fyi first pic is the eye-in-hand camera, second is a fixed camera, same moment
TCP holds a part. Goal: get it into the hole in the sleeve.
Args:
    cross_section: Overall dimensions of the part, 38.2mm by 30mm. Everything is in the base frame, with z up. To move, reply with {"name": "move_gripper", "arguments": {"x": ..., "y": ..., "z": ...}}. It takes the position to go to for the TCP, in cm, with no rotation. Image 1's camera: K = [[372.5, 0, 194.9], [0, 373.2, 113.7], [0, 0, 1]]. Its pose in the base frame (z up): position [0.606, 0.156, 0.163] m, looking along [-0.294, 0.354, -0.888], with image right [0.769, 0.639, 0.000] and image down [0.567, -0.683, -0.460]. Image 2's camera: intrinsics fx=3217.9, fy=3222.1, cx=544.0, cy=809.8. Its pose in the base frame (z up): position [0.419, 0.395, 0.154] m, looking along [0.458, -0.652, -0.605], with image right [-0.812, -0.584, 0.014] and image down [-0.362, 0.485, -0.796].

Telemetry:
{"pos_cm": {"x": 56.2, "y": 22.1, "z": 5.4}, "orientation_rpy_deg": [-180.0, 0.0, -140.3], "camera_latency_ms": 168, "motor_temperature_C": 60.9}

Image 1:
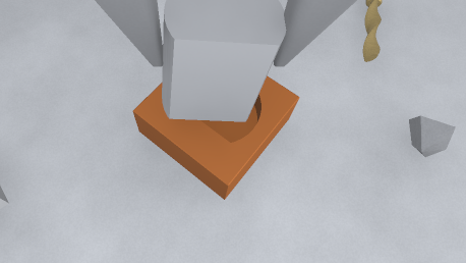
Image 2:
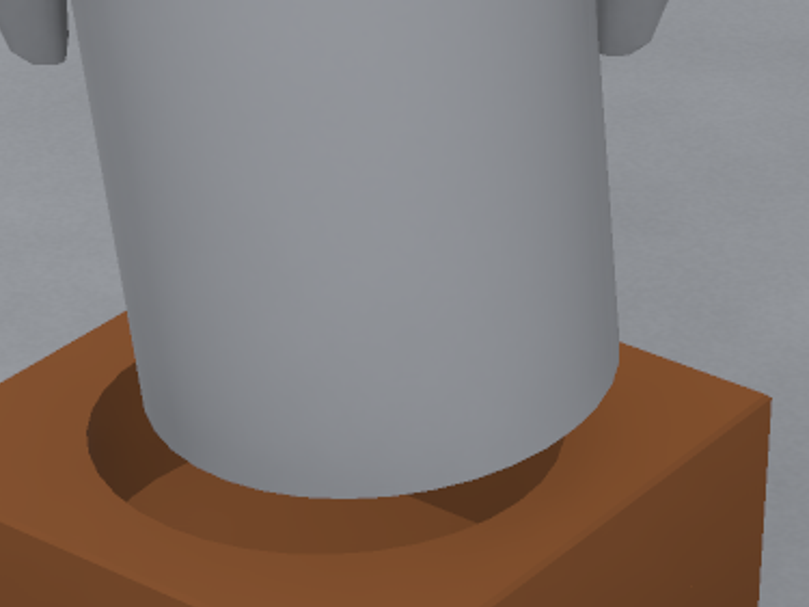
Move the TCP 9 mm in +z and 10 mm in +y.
{"name": "move_gripper", "arguments": {"x": 56.2, "y": 23.1, "z": 6.3}}
